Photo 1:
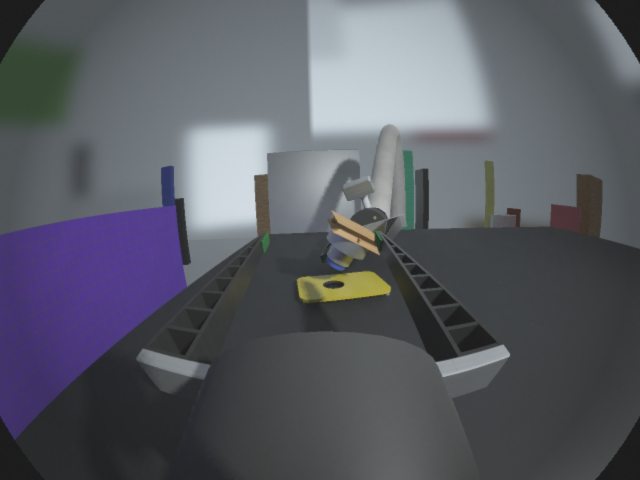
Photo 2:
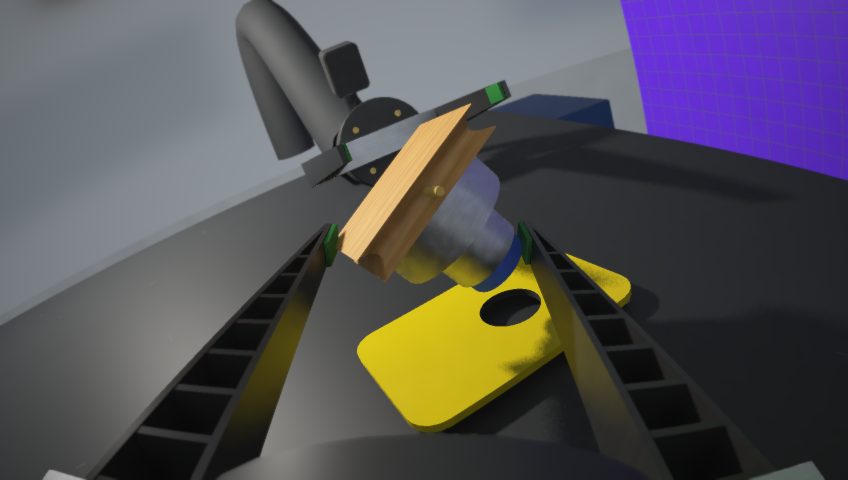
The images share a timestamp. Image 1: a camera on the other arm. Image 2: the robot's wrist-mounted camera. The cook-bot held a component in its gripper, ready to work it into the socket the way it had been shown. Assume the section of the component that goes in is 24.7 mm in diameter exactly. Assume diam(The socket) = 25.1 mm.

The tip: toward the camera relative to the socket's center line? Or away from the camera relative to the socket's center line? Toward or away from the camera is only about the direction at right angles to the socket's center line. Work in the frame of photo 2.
Toward

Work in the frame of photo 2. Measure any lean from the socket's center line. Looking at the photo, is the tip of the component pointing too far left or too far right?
It's pointing too far right.

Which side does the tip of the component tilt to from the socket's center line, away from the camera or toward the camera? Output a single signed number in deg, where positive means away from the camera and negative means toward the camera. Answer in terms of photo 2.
4

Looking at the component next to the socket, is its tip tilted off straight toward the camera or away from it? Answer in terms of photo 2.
Its tip is tilted off away from the camera.

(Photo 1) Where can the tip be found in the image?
[334, 264]

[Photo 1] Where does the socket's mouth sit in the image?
[333, 284]

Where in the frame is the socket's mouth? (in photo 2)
[510, 306]

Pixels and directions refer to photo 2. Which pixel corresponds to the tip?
[498, 265]

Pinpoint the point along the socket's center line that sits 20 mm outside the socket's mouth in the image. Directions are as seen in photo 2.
[498, 264]

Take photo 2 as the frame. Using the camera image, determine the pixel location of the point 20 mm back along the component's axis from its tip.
[458, 232]

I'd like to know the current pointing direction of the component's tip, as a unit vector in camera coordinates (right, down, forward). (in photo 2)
[0.75, 0.58, 0.32]

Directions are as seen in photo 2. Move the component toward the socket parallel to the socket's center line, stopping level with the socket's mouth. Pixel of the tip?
[511, 314]

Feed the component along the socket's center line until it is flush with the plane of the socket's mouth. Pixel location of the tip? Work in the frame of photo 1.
[335, 282]
